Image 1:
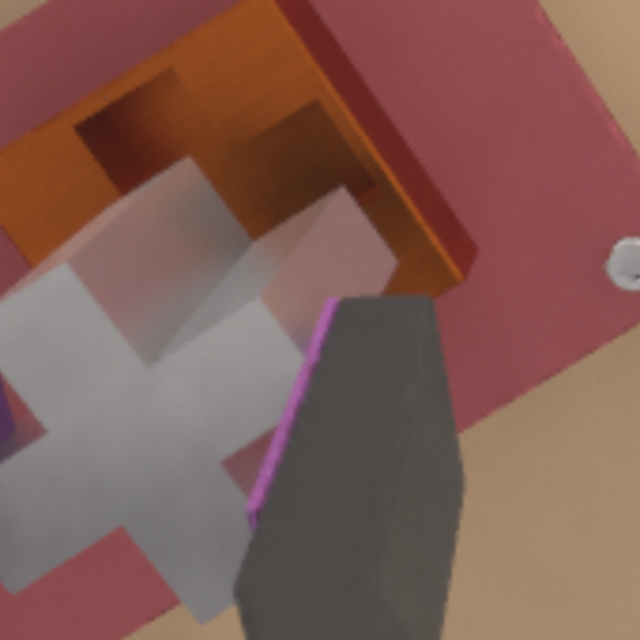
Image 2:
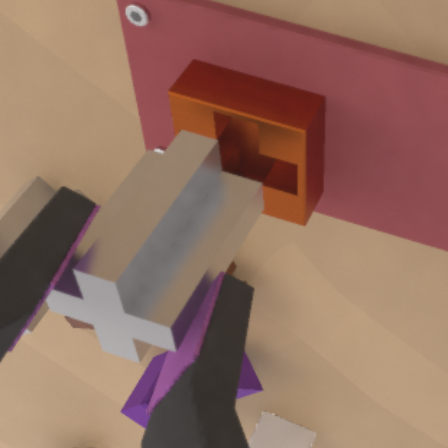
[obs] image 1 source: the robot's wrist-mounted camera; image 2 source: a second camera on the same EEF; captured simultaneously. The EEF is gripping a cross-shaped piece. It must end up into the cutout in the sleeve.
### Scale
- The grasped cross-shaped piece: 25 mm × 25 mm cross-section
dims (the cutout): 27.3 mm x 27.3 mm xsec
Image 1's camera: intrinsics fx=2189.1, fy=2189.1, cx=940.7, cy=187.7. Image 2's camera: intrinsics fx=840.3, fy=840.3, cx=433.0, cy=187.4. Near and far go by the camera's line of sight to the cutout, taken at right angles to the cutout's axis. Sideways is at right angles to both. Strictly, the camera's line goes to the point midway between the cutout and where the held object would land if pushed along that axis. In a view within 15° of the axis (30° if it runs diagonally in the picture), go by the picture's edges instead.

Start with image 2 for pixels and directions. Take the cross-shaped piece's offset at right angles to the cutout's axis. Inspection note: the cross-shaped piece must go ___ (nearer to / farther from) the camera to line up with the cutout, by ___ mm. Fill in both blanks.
Farther from, 4 mm
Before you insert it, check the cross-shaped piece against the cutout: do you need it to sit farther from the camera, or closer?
Farther
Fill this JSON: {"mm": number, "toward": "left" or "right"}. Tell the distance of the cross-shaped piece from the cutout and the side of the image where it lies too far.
{"mm": 4, "toward": "left"}
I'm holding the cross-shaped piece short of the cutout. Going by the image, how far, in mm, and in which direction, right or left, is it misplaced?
4 mm, left
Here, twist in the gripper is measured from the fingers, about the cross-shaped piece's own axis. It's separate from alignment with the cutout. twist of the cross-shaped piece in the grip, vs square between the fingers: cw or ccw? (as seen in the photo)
ccw
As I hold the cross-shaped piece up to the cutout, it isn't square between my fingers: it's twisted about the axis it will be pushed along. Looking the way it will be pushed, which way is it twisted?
Counterclockwise
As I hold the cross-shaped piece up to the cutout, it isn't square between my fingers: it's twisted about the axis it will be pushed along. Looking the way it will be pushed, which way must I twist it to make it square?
Clockwise
